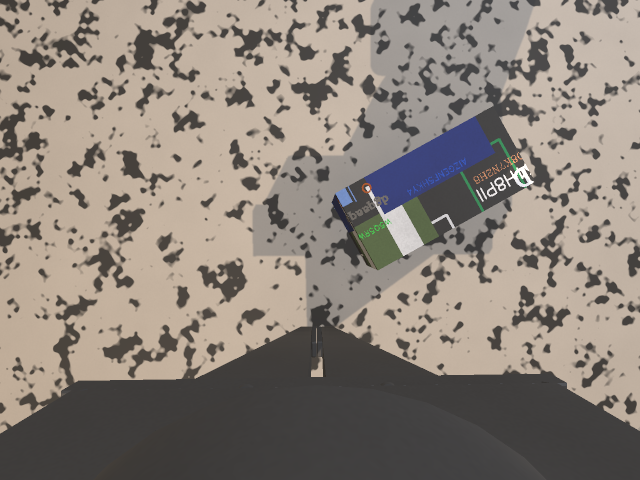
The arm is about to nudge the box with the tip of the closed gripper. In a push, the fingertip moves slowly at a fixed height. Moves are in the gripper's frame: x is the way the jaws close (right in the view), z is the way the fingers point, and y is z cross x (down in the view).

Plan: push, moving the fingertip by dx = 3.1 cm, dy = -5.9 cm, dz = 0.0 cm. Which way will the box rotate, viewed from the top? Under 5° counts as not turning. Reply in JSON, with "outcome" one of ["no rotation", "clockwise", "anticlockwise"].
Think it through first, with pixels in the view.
The push goes from [316, 332] to [376, 217].
In the view, it goes mostly up.
The center of mass is at [423, 193]. Projected to the push's height, it's at [417, 195].
The push's line passes left of the center of mass.
Pushing up, left of the center of mass, turns it clockwise.
Answer: {"outcome": "clockwise"}

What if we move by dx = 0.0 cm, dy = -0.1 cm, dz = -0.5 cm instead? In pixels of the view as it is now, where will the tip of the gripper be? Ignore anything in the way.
[316, 333]

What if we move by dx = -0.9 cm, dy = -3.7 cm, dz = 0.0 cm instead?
[299, 260]

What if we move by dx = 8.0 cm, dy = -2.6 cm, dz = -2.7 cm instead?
[505, 289]

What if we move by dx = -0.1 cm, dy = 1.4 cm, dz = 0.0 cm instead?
[314, 359]
